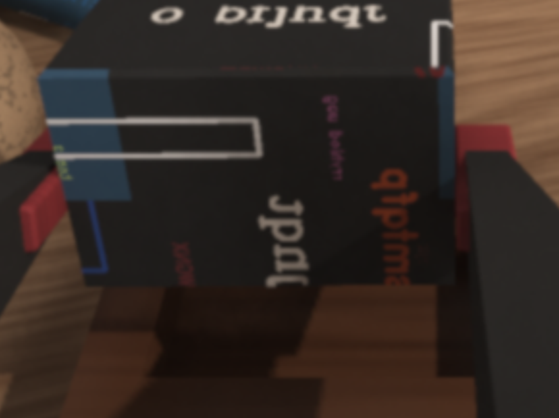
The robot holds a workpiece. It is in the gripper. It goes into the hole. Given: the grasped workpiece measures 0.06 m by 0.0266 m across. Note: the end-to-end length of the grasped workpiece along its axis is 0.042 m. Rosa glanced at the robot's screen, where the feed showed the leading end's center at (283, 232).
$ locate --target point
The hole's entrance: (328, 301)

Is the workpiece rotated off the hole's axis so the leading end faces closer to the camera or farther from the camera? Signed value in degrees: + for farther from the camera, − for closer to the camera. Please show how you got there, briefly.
If it were straight, the workpiece would be seen about 35° from end-on
It's seen about 48° from end-on
Its top leans 48 - 35 = 13° farther from the camera, so its leading end points closer to the camera
Final answer: -13

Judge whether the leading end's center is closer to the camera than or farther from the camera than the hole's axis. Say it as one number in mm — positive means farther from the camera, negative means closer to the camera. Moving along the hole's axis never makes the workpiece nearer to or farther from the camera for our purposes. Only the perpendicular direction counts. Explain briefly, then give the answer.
Leading end at (283, 232), hole at (328, 301)
Gap along the axis ≈ 13.7 mm
Pushed straight in, it lands at (291, 275)
Its miss has a component of 34.4 px farther from the camera
Scale that way ≈ 4.91 px/mm
Offset = 34.4 / 4.91 = 7.0 mm
Final answer: 7.0

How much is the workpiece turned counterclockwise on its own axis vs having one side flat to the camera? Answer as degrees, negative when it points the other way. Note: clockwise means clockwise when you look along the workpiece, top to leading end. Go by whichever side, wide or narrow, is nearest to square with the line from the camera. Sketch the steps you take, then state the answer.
Across its leading end, its midline runs from (119, 233) to (447, 231)
Square to the camera, that would run from (111, 261) to (443, 205)
So it's rolled about 13° clockwise
Final answer: -13

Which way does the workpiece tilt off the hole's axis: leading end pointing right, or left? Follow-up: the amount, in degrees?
3 degrees left

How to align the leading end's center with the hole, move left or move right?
Right
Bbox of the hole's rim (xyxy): [141, 235, 500, 377]
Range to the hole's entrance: 16.9 cm
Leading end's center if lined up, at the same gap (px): (322, 258)
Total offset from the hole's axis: 9.1 mm
